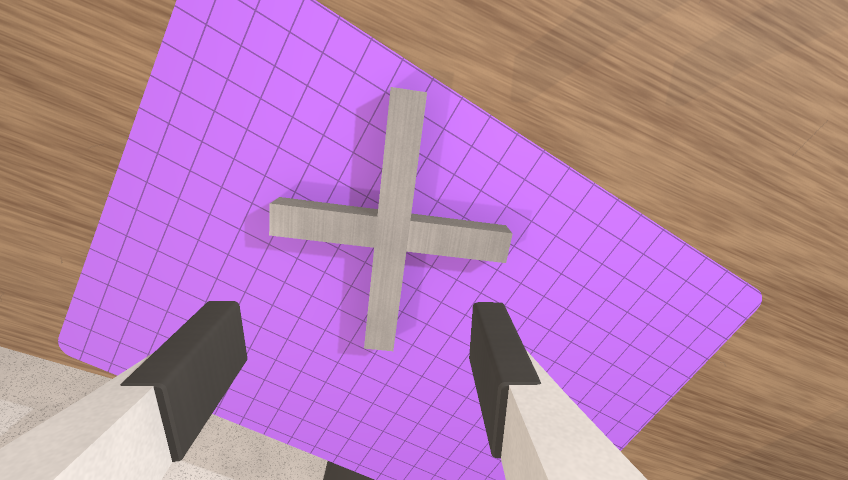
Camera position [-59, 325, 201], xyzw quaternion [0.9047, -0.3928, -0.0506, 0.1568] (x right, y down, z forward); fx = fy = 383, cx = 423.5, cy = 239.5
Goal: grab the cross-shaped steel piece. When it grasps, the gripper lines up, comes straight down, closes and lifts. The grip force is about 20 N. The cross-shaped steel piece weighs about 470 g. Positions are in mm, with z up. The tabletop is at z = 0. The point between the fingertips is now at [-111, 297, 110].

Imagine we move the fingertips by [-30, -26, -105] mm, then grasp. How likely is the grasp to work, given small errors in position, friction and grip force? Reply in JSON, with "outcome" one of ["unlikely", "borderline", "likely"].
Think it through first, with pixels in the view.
Open fingertips: [328, 290] and [437, 291]
Their height above the table: 5 mm
Way in: clear.
The fingers overlap it by 10 mm from their tips.
Width at the pads: 18 mm
Once gripped, the pads press on it head-on.
Weight: about 470 g
Center of mass: [392, 230], 37 mm horizontally from the middle of where it's gripped
The pads can hold that.
Answer: {"outcome": "likely"}

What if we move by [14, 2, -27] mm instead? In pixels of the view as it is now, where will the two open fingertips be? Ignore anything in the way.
[296, 255] and [482, 256]

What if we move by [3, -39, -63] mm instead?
[379, 300] and [514, 301]

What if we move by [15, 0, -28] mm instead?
[306, 255] and [489, 256]

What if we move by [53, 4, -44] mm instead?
[376, 154] and [551, 157]
